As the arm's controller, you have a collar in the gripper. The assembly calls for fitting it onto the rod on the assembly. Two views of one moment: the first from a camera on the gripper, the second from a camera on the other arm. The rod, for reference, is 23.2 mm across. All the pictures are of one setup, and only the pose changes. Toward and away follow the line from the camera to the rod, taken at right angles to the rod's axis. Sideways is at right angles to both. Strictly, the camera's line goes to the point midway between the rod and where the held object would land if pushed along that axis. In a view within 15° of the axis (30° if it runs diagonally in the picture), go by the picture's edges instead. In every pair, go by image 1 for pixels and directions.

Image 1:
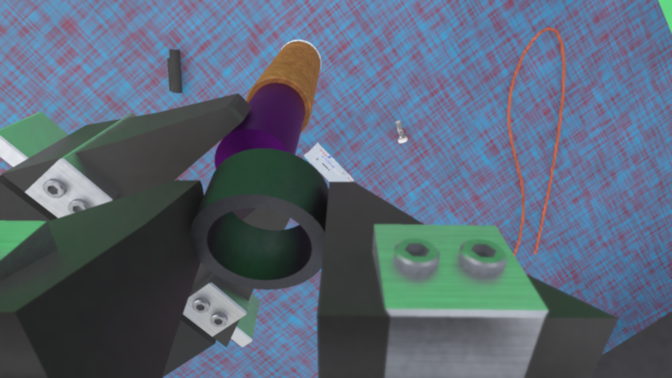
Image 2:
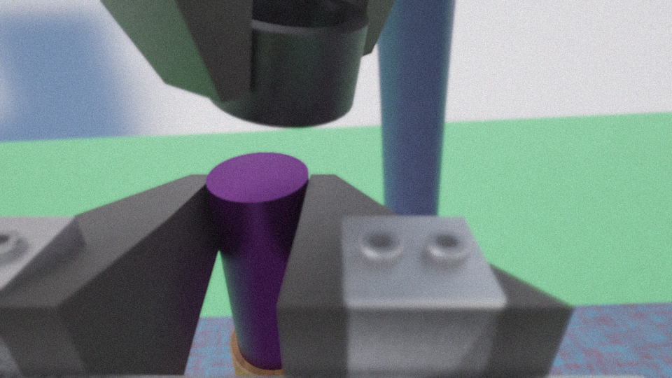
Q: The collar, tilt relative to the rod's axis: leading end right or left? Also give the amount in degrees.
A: left, 4°
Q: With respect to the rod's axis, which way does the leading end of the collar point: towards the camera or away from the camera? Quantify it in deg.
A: towards, 10°
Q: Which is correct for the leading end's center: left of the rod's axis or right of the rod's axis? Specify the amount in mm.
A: right, 7.8 mm
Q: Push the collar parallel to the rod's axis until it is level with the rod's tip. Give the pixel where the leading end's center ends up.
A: (279, 169)
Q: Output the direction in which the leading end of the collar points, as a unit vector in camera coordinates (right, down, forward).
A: [0.01, -0.62, 0.78]
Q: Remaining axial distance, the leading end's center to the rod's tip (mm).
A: 17.5 mm

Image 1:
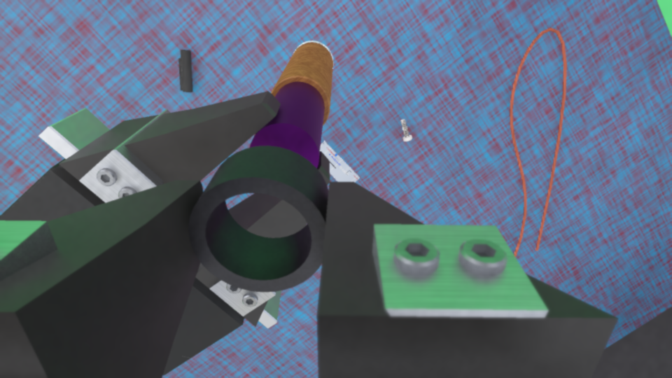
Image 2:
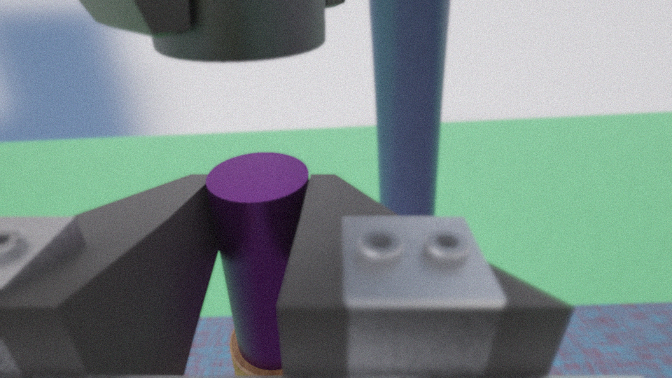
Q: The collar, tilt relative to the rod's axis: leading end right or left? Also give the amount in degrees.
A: 0°
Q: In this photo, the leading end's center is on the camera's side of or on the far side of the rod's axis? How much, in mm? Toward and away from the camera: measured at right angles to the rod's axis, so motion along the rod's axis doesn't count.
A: 0.0 mm
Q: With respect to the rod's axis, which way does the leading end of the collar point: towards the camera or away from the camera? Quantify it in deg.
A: 0°
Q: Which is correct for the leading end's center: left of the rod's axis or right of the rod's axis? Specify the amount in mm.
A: 0.0 mm
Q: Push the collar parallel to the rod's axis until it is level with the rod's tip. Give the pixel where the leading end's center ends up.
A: (284, 156)
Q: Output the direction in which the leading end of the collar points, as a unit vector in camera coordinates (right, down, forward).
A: [0.01, -0.47, 0.88]
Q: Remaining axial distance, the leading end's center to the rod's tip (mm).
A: 29.0 mm

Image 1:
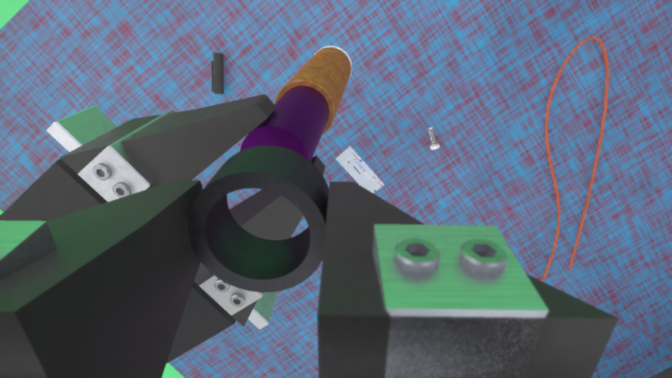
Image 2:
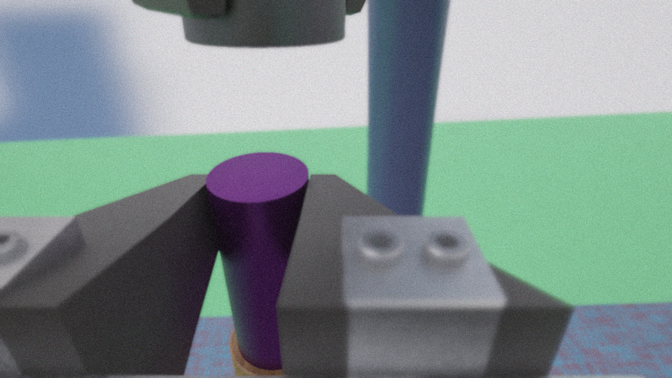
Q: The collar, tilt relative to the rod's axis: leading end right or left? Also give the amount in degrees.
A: left, 2°
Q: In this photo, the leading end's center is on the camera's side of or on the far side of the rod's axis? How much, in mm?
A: camera's side, 3.8 mm
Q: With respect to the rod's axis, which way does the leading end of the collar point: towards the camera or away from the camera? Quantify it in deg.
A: away, 4°
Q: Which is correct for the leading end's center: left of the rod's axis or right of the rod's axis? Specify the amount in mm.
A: right, 5.6 mm
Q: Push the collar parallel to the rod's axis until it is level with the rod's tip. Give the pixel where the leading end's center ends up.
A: (293, 159)
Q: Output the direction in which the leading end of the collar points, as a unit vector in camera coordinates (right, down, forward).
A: [0.04, -0.41, 0.91]
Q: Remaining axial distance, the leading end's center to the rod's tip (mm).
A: 28.7 mm
